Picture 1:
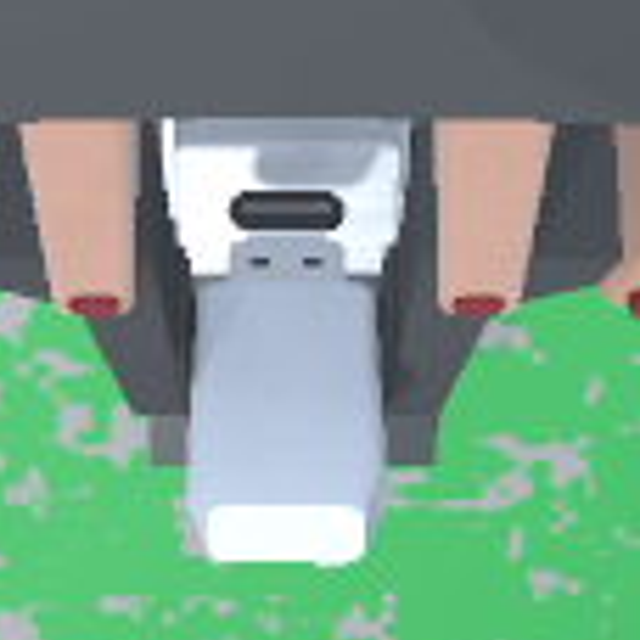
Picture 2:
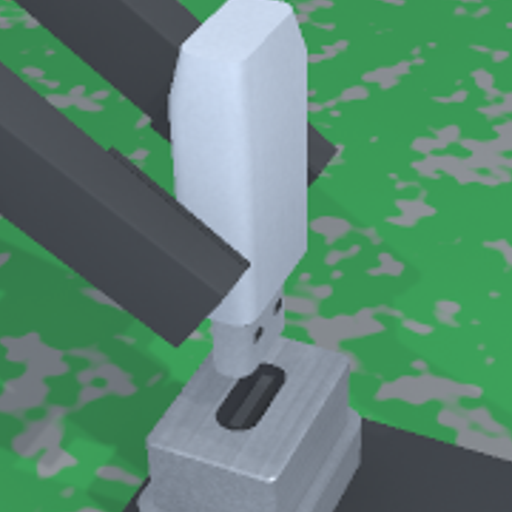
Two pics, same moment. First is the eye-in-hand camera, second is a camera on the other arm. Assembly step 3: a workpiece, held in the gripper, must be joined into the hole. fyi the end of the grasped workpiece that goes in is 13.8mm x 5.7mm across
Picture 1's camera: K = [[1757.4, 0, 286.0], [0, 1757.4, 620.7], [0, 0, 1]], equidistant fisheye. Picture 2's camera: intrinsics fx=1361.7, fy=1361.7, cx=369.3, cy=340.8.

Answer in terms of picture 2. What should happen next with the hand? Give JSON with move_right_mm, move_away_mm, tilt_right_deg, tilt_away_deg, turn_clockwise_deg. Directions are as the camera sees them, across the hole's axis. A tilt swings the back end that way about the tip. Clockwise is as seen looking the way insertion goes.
{"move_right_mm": 0.0, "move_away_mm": 0.0, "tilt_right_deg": 0, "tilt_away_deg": 0, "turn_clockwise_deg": 0}
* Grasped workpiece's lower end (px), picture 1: [286, 255]
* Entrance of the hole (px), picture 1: [286, 211]
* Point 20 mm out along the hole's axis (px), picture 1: [286, 310]
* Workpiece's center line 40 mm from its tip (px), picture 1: [286, 487]
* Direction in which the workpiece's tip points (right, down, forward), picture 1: [0.00, -0.74, 0.68]
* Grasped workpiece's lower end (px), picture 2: [249, 345]
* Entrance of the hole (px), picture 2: [251, 396]
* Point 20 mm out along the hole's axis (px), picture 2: [247, 282]
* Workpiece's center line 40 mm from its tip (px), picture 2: [240, 81]
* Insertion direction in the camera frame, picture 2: [-0.03, 0.76, 0.65]
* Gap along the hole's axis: 9 mm
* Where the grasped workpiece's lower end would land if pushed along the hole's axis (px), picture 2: [251, 396]
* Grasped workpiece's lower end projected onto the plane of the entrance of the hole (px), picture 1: [286, 211]
